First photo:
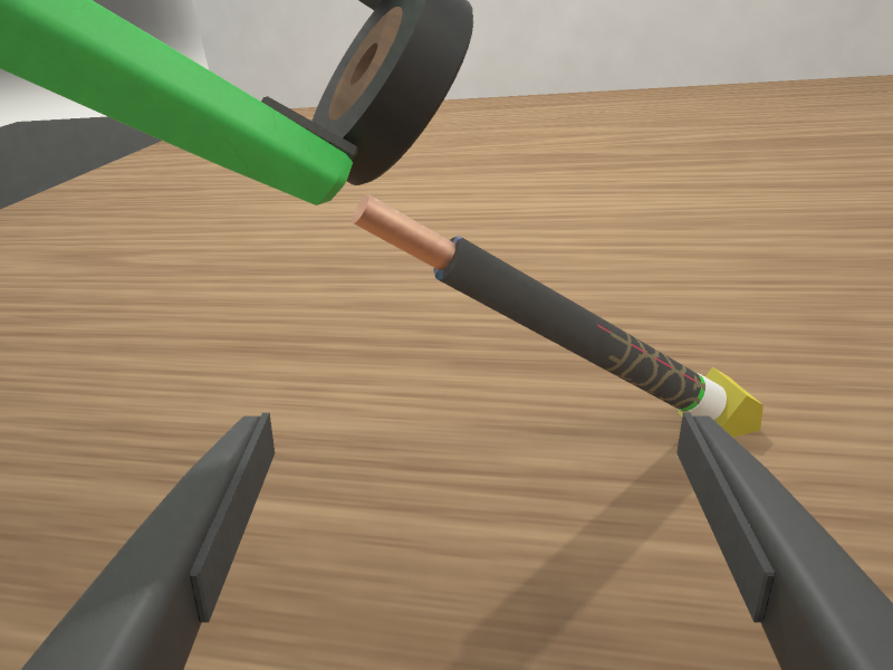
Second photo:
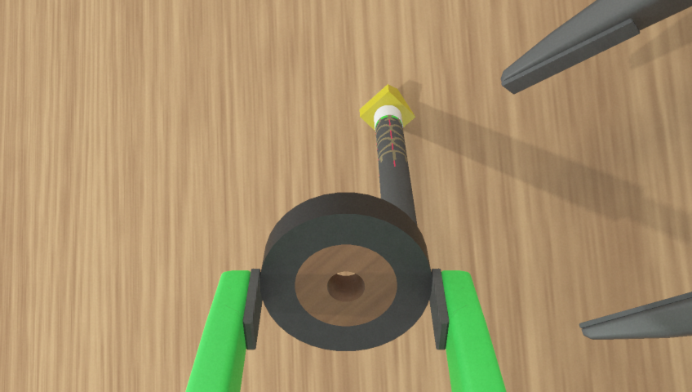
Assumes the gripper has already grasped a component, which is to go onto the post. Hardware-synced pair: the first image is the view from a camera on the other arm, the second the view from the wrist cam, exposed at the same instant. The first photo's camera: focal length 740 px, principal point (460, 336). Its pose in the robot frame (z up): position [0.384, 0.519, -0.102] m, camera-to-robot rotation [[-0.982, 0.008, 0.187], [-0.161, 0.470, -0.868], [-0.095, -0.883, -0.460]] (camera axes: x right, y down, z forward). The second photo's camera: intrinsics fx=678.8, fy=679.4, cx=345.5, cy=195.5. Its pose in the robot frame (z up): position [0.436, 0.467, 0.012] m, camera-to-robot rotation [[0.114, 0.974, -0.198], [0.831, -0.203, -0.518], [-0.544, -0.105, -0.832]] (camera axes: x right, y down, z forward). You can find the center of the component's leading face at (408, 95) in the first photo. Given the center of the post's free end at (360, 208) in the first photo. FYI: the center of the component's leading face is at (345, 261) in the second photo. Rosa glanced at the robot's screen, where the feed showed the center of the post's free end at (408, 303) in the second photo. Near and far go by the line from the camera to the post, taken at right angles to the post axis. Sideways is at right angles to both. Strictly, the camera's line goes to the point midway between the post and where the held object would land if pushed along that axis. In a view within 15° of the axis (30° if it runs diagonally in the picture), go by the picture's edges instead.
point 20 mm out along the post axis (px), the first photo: (267, 156)
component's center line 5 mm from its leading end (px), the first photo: (386, 80)
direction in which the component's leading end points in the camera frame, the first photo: [0.77, 0.42, 0.48]
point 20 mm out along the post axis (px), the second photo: (415, 361)
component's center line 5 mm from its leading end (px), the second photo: (345, 273)
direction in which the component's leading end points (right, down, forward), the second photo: [0.00, -0.50, 0.86]
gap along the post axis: 0.32 cm
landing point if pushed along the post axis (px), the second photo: (345, 252)
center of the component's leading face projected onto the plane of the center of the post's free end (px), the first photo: (422, 104)

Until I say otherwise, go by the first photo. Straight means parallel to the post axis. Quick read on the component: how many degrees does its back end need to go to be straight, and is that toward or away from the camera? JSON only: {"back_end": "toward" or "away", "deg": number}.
{"back_end": "away", "deg": 3}

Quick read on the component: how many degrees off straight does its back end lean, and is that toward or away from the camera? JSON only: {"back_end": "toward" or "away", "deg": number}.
{"back_end": "toward", "deg": 3}

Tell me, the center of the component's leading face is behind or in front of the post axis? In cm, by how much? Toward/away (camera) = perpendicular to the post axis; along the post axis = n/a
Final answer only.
0.21 cm in front

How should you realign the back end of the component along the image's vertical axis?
Tilt it down
